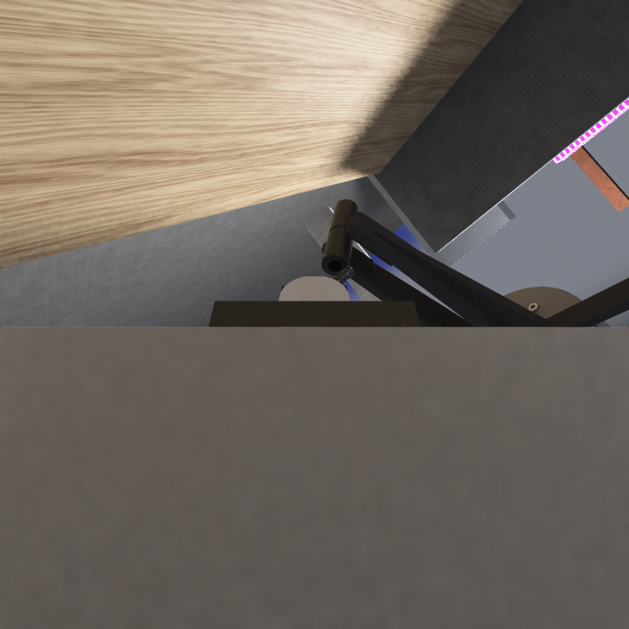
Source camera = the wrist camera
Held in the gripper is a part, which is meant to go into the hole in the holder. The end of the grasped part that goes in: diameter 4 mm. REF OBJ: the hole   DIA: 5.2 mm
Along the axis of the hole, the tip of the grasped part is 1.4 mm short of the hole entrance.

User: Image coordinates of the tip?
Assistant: (349, 270)

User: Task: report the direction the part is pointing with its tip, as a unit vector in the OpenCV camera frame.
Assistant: [0.63, -0.58, 0.52]

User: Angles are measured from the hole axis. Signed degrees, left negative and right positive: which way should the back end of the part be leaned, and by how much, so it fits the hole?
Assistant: +29°

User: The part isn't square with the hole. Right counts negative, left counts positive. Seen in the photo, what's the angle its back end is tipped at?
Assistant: 29°

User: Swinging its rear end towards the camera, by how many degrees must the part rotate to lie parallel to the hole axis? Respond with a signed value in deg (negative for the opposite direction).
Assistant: 5

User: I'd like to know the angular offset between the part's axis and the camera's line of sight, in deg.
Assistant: 51°

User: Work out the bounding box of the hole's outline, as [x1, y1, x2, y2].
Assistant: [327, 260, 342, 271]

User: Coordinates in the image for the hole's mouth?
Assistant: (334, 266)

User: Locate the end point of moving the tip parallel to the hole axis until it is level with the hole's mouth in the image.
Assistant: (350, 268)

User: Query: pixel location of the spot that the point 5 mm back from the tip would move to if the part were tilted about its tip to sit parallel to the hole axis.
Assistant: (348, 279)

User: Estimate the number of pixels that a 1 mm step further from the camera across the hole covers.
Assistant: 2.2

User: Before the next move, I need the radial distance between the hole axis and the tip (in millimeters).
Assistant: 5.4 mm

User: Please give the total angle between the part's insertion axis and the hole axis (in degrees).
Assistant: 30°
